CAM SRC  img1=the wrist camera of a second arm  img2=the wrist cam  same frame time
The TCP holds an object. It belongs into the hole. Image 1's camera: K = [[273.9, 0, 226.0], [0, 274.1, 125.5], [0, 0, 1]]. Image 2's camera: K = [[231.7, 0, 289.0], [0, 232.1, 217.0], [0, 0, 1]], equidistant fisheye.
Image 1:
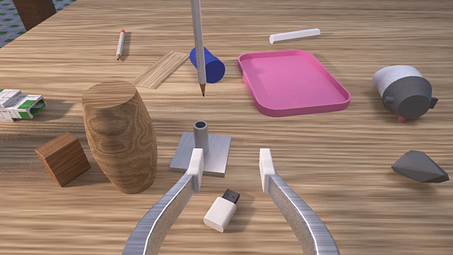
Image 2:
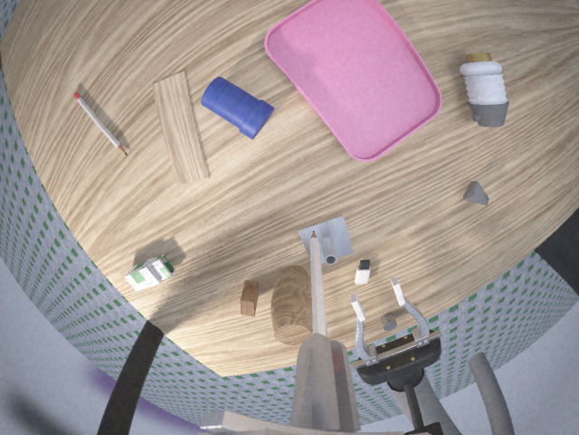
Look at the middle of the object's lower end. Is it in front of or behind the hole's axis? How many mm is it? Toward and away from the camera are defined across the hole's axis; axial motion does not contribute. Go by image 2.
In front, 39.5 mm

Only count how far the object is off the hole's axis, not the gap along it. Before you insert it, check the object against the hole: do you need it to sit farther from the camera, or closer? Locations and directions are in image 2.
Farther

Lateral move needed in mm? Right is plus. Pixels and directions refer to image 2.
11.8 mm

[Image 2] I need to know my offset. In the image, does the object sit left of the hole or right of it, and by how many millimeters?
Left of it, 11.8 mm

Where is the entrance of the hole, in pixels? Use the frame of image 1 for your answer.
[200, 124]

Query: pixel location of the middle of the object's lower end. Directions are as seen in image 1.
[203, 96]

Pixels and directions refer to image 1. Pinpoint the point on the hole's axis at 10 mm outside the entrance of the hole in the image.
[199, 116]

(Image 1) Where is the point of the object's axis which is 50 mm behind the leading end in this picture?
[199, 50]

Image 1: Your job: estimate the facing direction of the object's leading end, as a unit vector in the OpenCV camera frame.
[0.02, 0.78, 0.63]

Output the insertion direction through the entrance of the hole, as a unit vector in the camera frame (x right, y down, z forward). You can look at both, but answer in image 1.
[0.00, 0.78, 0.63]

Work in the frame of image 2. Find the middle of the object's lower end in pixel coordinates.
[313, 230]

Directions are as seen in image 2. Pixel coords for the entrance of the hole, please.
[330, 260]

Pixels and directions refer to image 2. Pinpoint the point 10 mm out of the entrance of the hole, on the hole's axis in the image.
[332, 266]

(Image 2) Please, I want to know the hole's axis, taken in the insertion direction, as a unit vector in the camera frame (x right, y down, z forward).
[0.03, -0.45, 0.89]

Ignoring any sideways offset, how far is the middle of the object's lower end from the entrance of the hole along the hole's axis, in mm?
3.9 mm

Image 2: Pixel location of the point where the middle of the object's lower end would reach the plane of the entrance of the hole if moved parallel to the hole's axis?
[313, 228]

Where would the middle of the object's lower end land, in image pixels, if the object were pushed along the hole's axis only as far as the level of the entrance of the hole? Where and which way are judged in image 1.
[203, 100]
